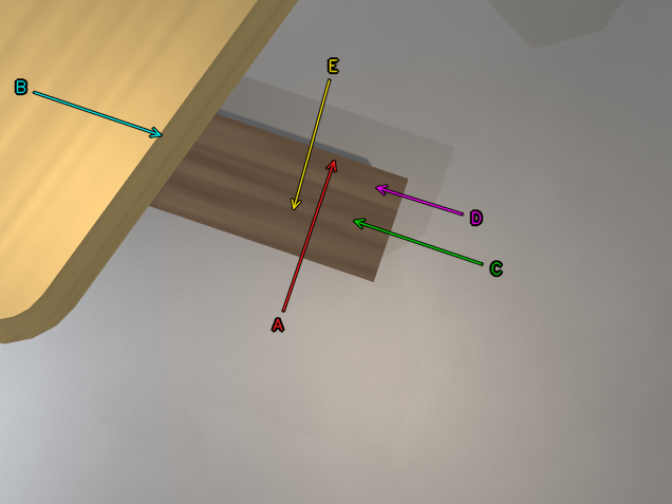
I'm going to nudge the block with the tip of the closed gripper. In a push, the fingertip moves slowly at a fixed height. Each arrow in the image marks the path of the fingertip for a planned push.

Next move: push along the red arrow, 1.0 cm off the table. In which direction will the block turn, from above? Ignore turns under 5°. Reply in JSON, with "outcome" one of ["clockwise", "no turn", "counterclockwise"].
{"outcome": "counterclockwise"}
